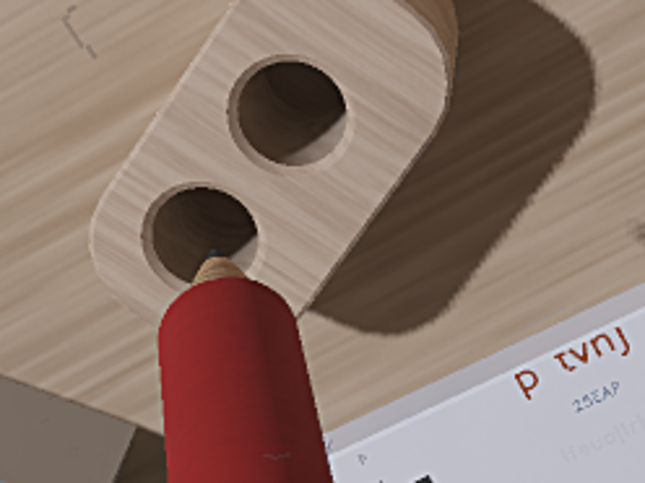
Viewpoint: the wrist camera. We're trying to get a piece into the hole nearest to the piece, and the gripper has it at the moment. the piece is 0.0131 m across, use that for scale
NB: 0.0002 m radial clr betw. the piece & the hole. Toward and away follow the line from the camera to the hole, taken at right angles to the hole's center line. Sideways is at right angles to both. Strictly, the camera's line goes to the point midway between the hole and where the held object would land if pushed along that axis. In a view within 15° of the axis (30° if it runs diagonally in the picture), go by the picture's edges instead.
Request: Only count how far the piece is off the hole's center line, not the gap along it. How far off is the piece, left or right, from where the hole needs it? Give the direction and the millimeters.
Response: 2 mm left

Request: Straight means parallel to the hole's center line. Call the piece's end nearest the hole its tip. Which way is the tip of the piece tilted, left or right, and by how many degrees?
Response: Left, 13 degrees

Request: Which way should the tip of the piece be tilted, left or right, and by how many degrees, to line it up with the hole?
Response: Right, 13 degrees

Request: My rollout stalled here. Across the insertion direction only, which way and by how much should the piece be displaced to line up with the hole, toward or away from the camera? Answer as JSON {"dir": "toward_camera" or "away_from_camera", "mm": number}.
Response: {"dir": "toward_camera", "mm": 5}
